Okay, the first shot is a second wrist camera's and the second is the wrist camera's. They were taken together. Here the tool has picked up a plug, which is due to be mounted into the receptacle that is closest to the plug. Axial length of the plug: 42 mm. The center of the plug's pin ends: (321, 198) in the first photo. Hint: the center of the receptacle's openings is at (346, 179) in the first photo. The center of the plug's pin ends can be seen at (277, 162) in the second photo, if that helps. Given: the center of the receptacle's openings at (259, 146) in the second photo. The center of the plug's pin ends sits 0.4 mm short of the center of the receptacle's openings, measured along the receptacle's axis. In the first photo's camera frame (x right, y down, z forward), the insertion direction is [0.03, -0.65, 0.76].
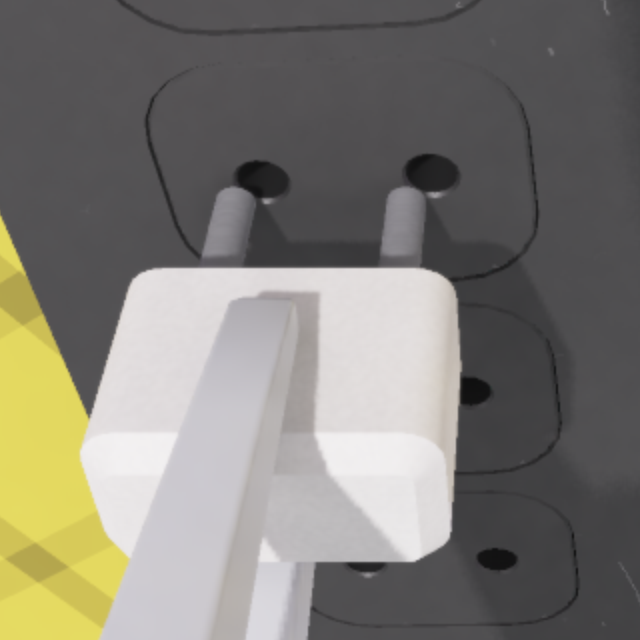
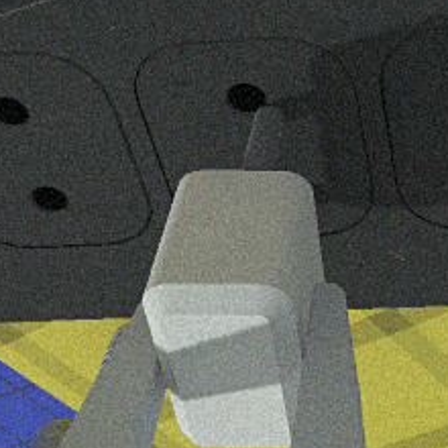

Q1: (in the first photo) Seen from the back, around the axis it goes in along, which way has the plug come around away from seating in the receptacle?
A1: Clockwise
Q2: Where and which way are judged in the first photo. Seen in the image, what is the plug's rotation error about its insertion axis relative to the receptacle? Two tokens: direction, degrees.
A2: clockwise 4
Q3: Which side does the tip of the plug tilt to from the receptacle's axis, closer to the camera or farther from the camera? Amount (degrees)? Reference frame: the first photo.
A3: 0°
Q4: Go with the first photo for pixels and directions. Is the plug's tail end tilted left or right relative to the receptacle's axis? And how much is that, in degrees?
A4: 1° right
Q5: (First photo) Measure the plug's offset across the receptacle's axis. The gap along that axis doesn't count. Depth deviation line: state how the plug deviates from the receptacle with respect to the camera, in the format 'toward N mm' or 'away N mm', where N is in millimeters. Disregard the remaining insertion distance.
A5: away 3.2 mm
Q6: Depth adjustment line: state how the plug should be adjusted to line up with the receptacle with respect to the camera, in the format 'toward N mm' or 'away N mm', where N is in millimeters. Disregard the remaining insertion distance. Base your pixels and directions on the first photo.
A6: toward 3.2 mm
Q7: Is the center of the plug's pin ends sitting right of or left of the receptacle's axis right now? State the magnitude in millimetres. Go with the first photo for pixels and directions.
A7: 2.2 mm left
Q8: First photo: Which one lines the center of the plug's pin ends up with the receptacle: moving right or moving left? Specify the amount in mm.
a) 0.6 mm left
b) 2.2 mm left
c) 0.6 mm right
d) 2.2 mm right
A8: d
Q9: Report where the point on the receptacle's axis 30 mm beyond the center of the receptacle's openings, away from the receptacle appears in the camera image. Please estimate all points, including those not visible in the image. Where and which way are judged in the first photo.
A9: (305, 390)
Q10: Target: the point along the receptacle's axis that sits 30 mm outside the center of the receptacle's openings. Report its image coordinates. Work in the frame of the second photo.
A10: (225, 296)
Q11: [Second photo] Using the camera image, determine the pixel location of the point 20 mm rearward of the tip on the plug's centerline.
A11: (257, 255)
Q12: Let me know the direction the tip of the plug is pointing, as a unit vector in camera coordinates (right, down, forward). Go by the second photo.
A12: [0.03, -0.64, 0.77]
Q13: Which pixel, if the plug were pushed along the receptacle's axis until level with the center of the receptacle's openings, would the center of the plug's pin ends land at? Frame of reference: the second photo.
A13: (277, 160)
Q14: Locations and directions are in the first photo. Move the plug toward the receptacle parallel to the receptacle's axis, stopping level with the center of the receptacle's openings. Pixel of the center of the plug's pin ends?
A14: (322, 195)
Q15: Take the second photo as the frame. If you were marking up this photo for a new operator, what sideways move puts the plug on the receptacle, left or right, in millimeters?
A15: Left, 3.3 mm
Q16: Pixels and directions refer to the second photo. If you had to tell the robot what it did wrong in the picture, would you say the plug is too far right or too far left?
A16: I'd say it's too far right.
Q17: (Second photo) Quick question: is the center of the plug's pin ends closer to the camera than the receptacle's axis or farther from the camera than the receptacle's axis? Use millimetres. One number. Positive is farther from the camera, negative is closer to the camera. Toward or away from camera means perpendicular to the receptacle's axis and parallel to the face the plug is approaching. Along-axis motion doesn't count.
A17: 2.1
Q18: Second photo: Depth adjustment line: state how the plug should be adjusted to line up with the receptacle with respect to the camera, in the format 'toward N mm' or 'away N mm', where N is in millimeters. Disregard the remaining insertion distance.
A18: toward 2.1 mm
